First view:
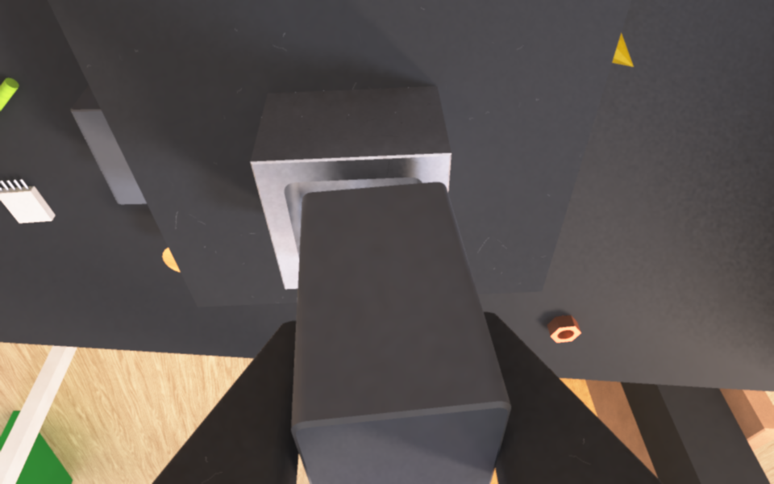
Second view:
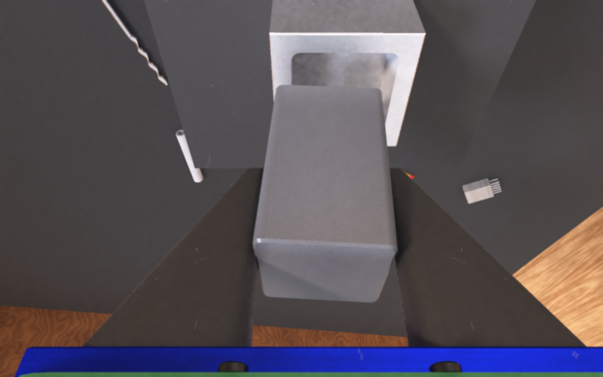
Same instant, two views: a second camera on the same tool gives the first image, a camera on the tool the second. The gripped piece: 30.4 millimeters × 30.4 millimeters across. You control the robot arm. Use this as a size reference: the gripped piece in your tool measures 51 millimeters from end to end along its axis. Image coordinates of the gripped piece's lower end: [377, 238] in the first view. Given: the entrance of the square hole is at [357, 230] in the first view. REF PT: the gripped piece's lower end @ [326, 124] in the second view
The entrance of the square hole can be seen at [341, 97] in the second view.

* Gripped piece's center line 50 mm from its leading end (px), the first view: [402, 456]
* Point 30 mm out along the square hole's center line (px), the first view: [357, 334]
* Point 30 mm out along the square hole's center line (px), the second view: [348, 167]
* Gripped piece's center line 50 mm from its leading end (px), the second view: [322, 271]
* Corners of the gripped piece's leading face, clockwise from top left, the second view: [277, 84], [380, 88], [367, 157], [282, 153]
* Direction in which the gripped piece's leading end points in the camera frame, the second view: [0.06, -0.79, 0.60]
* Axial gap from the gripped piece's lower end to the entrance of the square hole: 7.6 mm
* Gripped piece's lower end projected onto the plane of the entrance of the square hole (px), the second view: [325, 108]
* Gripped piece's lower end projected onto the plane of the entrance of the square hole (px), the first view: [376, 216]
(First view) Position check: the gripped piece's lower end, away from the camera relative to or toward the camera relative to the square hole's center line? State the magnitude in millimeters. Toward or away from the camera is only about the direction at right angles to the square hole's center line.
Toward, 4.7 mm
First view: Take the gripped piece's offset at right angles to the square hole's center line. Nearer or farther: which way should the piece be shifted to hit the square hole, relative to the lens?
Farther
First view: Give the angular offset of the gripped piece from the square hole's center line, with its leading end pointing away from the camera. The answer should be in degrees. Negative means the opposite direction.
3
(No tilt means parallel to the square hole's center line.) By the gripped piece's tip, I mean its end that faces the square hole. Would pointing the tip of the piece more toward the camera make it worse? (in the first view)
No
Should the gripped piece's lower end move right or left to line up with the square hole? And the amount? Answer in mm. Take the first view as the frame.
Left, 4.6 mm
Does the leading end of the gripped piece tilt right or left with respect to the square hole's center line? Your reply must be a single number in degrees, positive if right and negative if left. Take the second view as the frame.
4
